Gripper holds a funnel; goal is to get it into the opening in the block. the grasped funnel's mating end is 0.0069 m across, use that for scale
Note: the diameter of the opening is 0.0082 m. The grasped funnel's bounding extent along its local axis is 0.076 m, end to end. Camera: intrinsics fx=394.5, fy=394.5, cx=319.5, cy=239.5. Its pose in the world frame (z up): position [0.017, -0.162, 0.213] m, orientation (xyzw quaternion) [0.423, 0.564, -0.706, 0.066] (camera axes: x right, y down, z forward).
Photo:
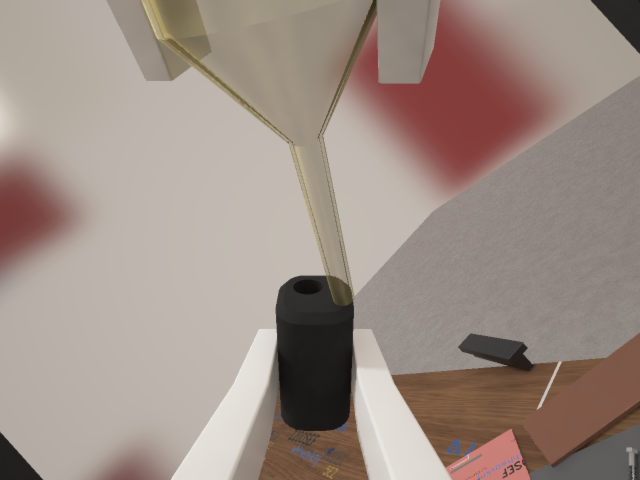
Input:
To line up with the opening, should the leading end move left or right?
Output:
Left
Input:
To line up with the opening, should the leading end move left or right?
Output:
Left
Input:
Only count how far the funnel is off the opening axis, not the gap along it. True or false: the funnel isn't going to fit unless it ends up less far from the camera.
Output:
False
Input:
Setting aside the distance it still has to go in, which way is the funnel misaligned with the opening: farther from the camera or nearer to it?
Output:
Nearer
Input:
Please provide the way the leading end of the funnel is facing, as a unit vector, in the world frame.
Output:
[0.02, -0.70, -0.72]
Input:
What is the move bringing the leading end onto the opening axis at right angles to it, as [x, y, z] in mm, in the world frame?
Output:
[0.7, -8.4, 8.5]
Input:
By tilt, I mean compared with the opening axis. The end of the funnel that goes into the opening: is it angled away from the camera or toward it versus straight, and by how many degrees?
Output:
Away from the camera, 13°
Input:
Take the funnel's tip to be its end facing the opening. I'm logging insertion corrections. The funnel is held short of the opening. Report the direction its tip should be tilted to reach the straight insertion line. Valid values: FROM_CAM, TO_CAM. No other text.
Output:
TO_CAM
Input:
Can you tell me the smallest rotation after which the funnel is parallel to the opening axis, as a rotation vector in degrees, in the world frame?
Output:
[0, -13, 12]
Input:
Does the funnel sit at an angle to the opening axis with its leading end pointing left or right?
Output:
Right
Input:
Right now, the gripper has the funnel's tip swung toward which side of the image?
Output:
Right
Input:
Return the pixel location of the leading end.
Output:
(343, 297)
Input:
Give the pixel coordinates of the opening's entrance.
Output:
(307, 286)
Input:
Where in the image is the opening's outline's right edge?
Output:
(322, 286)
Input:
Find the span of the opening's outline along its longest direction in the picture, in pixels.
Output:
30
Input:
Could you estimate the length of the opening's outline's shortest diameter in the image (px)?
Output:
15
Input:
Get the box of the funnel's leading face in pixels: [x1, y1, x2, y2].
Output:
[333, 290, 354, 305]
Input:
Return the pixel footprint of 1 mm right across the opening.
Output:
3.6
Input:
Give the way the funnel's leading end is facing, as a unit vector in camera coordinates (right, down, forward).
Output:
[0.20, 0.79, 0.58]
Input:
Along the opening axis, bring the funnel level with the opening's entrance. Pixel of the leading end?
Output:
(343, 301)
